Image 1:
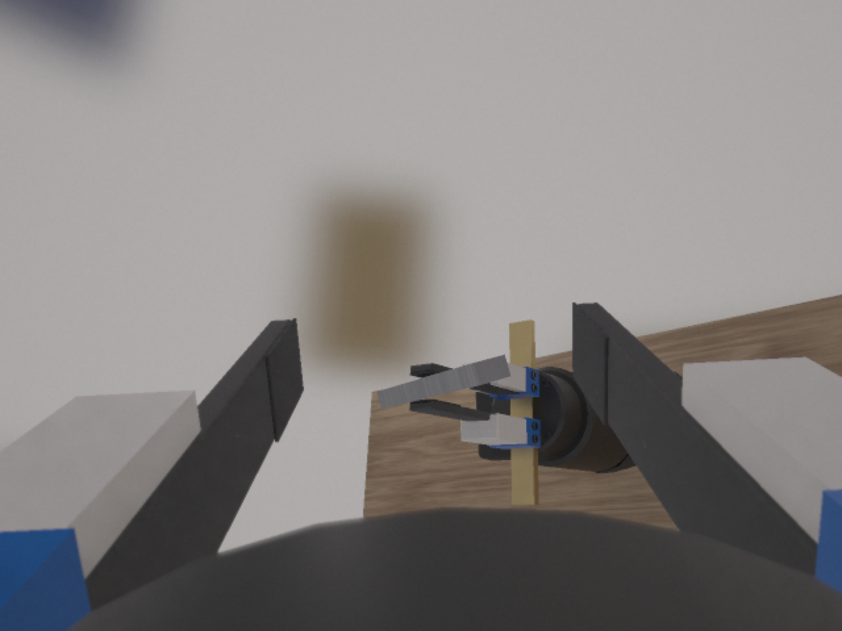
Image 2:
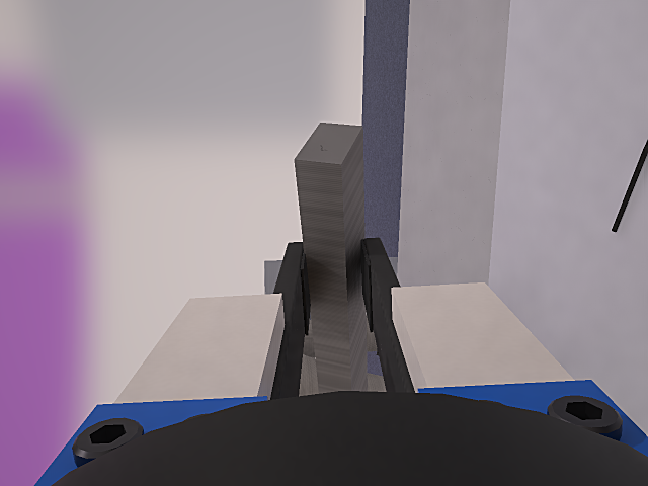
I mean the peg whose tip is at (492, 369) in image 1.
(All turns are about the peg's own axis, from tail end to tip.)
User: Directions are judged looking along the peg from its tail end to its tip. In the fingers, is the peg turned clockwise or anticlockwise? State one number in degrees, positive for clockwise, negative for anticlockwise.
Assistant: 19

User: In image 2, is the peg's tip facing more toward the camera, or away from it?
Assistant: Away

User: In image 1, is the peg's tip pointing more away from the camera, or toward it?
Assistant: Toward
